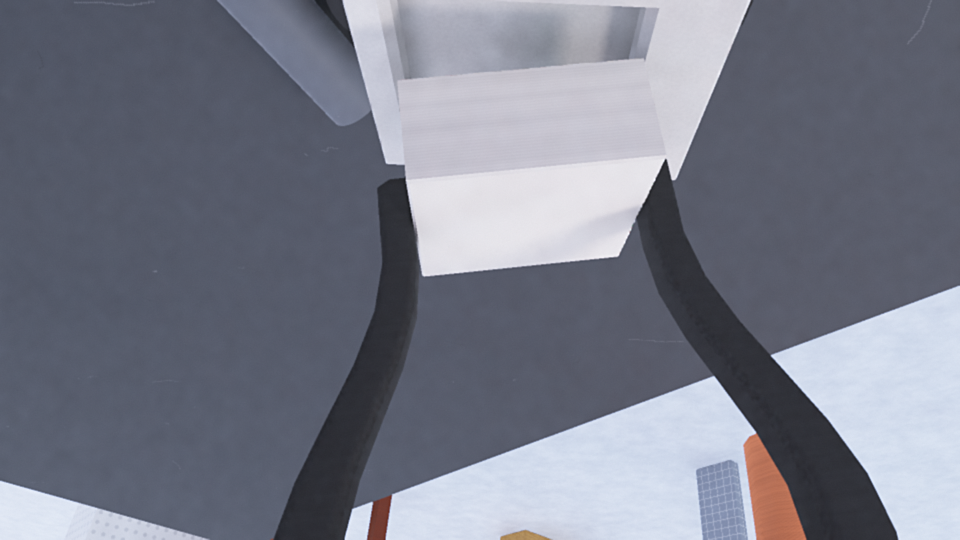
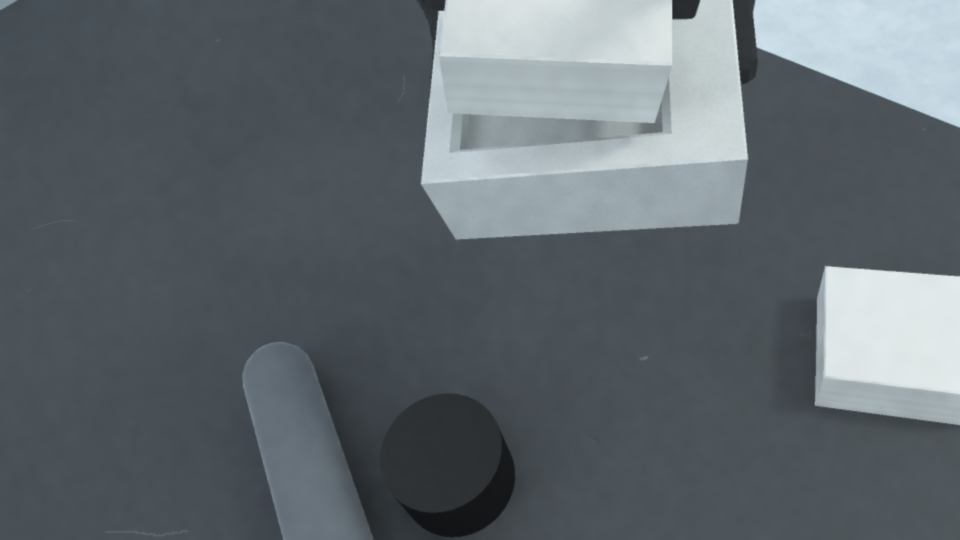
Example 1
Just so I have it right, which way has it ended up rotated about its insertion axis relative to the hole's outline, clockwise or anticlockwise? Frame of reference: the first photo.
Clockwise
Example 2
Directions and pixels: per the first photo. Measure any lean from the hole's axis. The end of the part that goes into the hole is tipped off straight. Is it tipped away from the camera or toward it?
toward
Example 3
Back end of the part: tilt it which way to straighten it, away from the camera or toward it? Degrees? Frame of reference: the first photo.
Toward the camera, 2.2°
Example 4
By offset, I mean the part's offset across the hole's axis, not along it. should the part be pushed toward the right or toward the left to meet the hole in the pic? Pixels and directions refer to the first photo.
toward the left
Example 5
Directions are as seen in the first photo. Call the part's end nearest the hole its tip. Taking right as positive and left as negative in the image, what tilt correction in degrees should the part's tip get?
11.2°
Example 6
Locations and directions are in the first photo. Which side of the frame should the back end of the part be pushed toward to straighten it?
Left
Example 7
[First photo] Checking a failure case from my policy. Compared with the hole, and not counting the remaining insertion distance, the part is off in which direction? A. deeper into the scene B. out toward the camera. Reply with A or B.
A
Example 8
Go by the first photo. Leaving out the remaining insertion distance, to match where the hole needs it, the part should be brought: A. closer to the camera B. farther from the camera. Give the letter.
A
